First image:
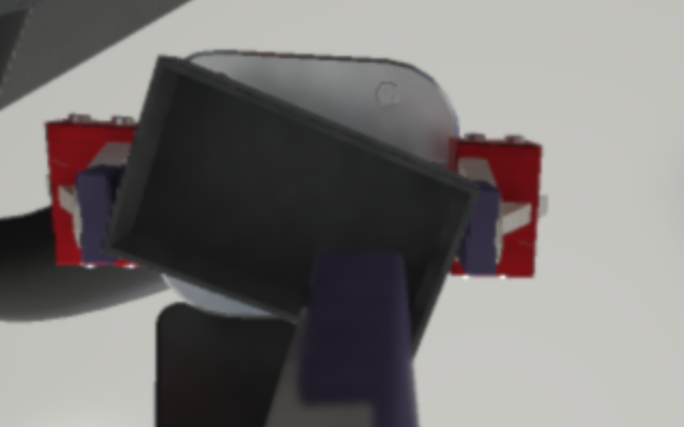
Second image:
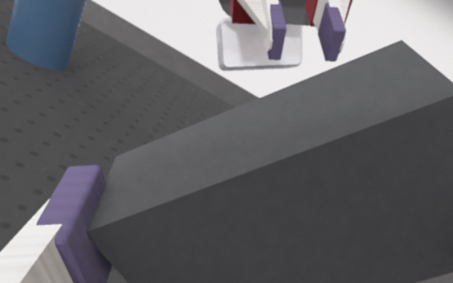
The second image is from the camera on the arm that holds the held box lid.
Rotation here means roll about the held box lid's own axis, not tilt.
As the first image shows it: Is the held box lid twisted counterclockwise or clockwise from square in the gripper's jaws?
clockwise
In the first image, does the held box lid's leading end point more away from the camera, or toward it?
toward
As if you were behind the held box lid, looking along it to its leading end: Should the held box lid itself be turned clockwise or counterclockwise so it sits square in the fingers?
clockwise
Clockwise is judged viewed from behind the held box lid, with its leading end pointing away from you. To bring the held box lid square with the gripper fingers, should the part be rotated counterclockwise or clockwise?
clockwise
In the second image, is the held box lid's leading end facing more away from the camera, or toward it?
away
